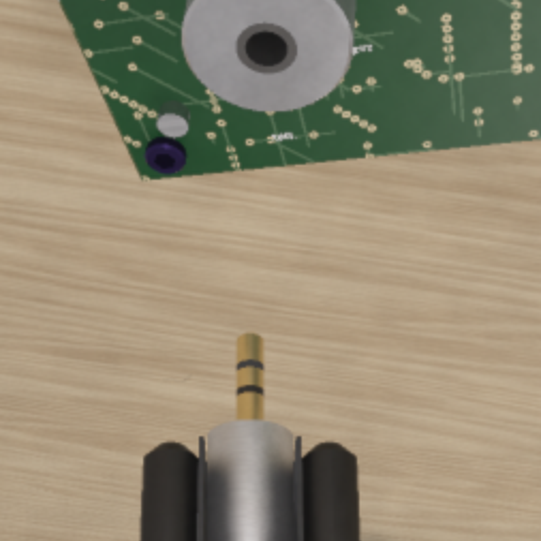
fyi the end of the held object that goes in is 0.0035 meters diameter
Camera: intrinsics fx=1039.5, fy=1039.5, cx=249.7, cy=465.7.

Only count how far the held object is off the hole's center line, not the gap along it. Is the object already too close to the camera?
No
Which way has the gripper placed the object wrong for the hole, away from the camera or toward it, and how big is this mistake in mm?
Away from the camera, 36.8 mm.
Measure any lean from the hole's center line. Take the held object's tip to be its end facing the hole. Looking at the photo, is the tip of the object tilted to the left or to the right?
To the left.
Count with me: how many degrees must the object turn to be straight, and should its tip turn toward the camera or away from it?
5 degrees, away from the camera.
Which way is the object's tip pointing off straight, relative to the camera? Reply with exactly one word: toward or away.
toward
